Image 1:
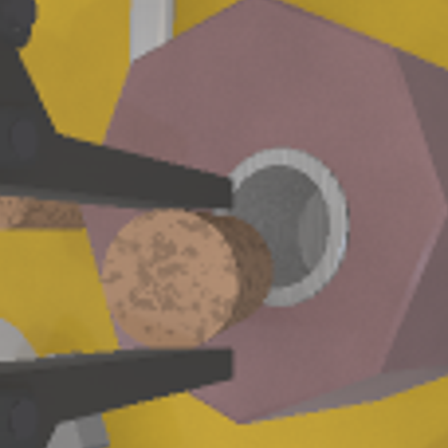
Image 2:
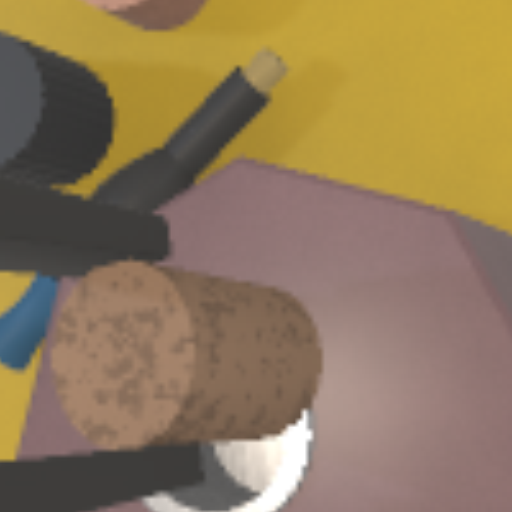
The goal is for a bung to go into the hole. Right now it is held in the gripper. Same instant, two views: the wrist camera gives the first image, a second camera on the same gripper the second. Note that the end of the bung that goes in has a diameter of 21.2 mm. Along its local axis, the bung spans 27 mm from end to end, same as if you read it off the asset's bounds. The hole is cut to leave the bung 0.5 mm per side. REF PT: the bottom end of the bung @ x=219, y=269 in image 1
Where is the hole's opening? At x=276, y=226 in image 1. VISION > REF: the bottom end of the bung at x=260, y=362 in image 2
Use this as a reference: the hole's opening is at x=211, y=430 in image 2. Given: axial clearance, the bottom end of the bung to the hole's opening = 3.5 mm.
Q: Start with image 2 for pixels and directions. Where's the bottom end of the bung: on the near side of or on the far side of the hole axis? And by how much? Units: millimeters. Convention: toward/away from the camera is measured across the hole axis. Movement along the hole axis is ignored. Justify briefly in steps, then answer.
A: Image 2: leading end at x=260, y=362, hole at x=211, y=430
Image 1: leading end at x=219, y=269, hole at x=276, y=226
Let g be the gap along the axis, d the offset away from image 2's camera, and s the offset downward in image 2
s ≈ -8.7 mm
In image 2 it looks -7.4 mm out along the axis: 0.38 g + 0.92 d + 0.05 s = -7.4
In image 1 it looks 9.4 mm out along the axis: 0.53 g - 0.85 d + 0.01 s = 9.4
Solving: g = 3.5 mm, d = -9.0 mm
So: near side, 9.0 mm

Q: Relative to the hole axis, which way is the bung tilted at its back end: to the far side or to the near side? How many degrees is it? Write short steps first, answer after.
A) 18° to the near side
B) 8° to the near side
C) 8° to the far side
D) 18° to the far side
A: If it were straight, the bung would be seen about 20° from end-on
It's seen about 38° from end-on
Its back end leans 38 - 20 = 18° to the far side, so its leading end points to the near side
So: D

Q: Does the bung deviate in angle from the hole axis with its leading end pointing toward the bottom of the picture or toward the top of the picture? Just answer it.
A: down

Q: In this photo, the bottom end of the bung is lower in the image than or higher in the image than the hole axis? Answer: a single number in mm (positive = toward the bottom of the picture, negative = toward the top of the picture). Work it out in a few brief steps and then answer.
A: Leading end at x=260, y=362, hole at x=211, y=430
Gap along the axis ≈ 3.5 mm
Pushed straight in, it lands at x=269, y=362
Its miss has a component of 64.4 px toward the top of the picture
Scale that way ≈ 7.44 px/mm
Offset = 64.4 / 7.44 = 8.7 mm
So: -8.7
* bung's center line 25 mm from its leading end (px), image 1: x=173, y=279
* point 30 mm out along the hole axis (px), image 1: x=175, y=216
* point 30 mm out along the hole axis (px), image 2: x=114, y=441
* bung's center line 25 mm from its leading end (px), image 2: x=130, y=355
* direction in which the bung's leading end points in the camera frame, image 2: [0.57, 0.04, 0.82]
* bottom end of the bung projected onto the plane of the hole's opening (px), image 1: x=230, y=270
